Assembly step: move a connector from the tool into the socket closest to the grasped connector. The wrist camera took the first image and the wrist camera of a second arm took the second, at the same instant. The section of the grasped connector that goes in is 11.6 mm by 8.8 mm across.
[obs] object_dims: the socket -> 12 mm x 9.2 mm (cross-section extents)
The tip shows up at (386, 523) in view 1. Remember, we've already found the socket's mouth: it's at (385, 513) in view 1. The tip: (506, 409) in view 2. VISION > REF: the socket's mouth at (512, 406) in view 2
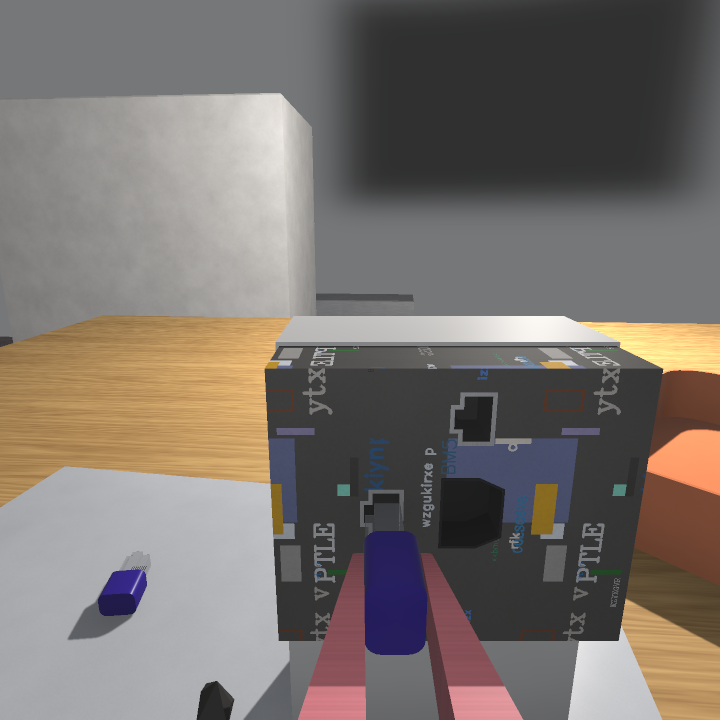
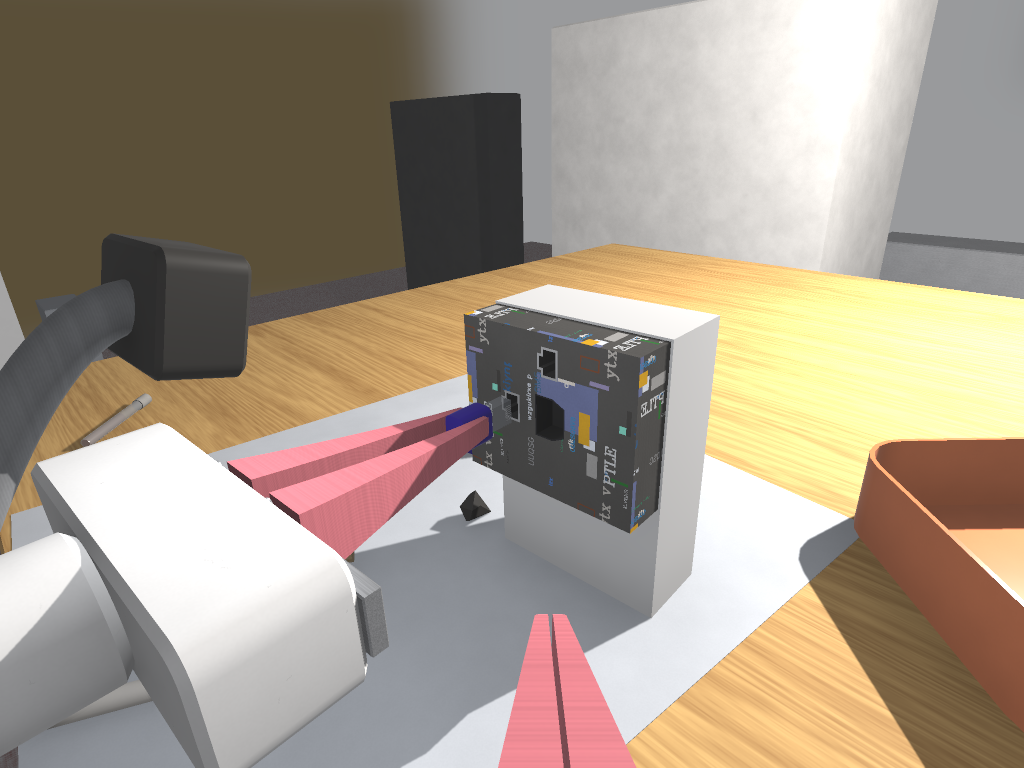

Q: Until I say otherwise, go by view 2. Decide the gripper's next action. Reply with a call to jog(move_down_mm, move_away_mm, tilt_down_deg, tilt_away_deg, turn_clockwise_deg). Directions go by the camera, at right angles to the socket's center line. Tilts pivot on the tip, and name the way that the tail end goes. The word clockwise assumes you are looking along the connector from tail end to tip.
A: jog(0.0, 0.0, 0, 0, 0)
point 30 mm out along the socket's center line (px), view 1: (393, 595)
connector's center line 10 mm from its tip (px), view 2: (491, 416)
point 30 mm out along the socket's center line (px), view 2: (466, 429)
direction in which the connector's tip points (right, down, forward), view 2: [0.67, -0.31, 0.67]
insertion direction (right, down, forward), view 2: [0.67, -0.31, 0.67]
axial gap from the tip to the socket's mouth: 4.2 mm
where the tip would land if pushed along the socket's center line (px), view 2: (512, 406)
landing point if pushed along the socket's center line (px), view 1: (385, 514)
